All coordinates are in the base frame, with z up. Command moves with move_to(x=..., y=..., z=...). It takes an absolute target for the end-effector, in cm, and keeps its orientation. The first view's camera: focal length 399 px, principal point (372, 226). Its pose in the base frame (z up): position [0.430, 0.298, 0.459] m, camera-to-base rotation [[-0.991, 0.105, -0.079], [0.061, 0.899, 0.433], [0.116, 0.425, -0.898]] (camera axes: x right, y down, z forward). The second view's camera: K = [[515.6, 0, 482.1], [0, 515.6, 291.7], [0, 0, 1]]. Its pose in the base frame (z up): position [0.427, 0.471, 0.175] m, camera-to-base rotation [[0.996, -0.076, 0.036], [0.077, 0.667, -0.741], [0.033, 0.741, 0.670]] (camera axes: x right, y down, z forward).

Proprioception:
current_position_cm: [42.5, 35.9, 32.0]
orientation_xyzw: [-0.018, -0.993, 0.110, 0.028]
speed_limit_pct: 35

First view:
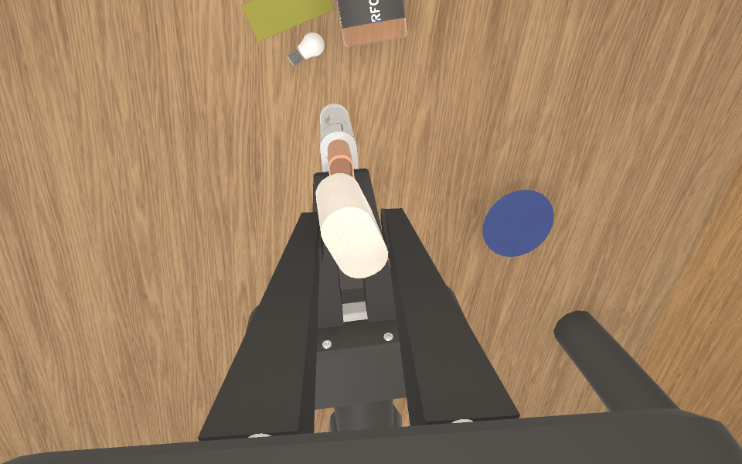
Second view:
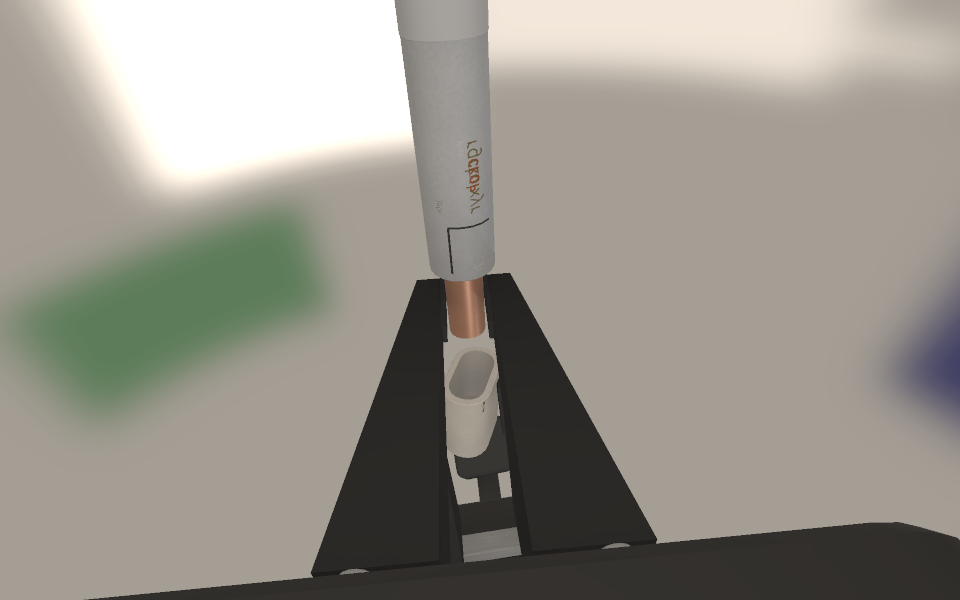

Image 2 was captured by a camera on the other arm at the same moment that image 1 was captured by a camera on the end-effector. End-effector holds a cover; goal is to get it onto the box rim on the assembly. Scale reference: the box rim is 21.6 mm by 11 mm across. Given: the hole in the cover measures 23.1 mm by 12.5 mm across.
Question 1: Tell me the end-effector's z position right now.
32.0
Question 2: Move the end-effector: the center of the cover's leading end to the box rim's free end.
move_to(x=42.5, y=35.7, z=29.3)
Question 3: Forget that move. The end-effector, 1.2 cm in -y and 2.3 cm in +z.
move_to(x=42.5, y=34.7, z=34.3)
